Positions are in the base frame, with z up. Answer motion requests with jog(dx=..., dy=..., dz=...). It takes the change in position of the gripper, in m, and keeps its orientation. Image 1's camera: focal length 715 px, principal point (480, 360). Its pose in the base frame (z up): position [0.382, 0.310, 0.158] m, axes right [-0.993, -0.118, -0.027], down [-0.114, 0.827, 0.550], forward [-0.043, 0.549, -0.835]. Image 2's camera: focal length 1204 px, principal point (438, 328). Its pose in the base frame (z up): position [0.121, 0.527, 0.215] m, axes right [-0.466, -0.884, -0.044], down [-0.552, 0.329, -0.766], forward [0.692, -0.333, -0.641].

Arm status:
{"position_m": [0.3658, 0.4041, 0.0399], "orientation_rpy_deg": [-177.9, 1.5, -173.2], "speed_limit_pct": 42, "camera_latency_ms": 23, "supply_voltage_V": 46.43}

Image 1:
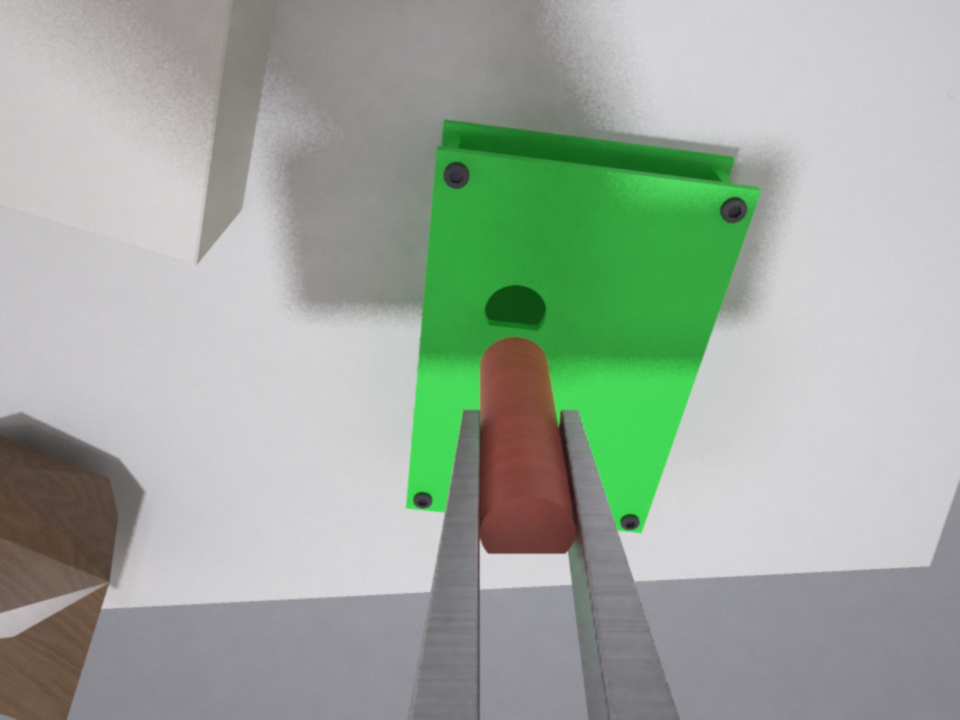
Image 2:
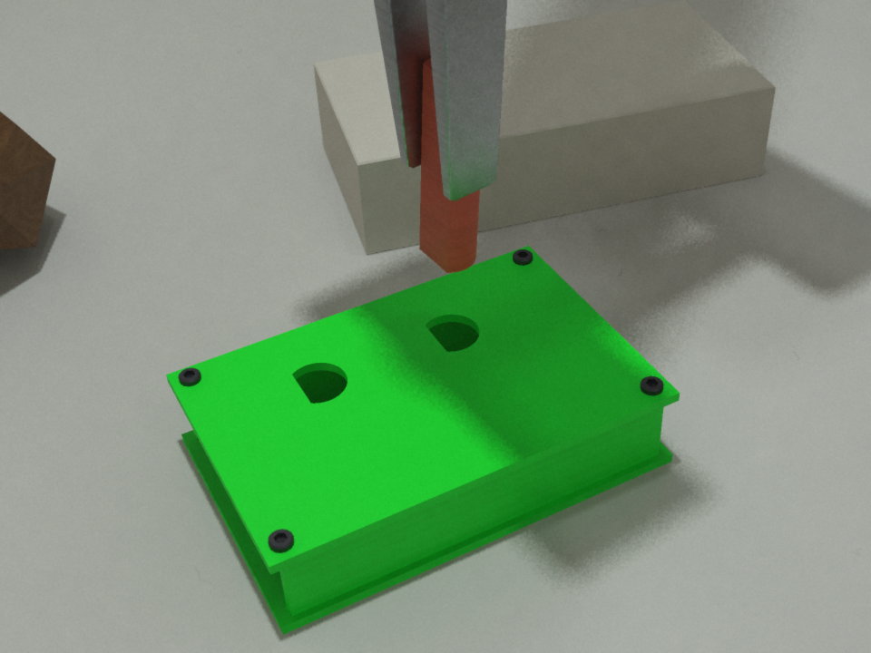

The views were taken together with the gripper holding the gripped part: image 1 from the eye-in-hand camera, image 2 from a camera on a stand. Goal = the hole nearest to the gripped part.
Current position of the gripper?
[0.3658, 0.4041, 0.0399]
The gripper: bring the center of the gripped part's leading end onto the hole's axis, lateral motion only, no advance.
jog(dx=-0.0009, dy=0.0004, dz=0.0000)
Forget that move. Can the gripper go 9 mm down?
jog(dx=0.0000, dy=0.0000, dz=-0.0090)
